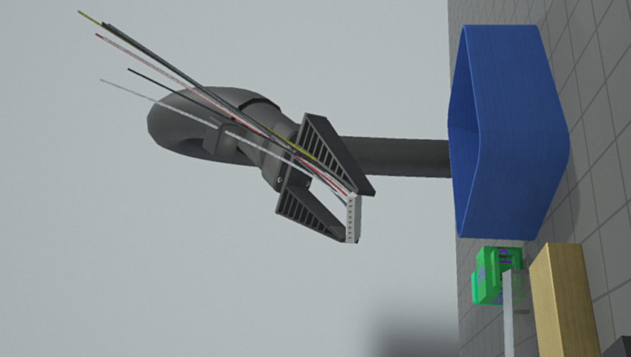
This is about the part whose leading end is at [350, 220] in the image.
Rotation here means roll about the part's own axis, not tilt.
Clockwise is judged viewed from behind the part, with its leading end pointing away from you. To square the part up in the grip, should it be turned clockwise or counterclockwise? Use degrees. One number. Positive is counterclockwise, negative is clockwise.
+17
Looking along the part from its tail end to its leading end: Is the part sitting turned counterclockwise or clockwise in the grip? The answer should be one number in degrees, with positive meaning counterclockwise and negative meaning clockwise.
-17
